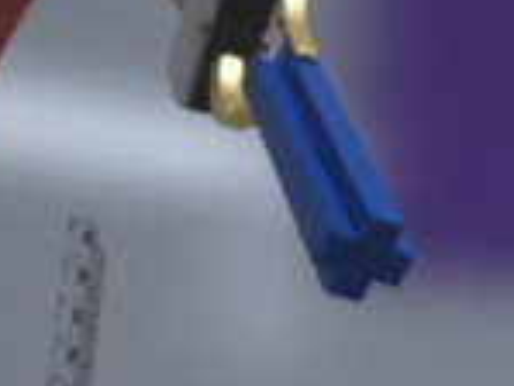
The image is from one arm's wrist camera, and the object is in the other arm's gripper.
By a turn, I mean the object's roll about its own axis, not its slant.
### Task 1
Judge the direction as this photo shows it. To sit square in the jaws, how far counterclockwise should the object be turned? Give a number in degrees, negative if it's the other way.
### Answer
6.8
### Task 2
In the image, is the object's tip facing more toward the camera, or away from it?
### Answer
toward
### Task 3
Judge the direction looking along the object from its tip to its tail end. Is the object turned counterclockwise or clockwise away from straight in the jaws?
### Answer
clockwise
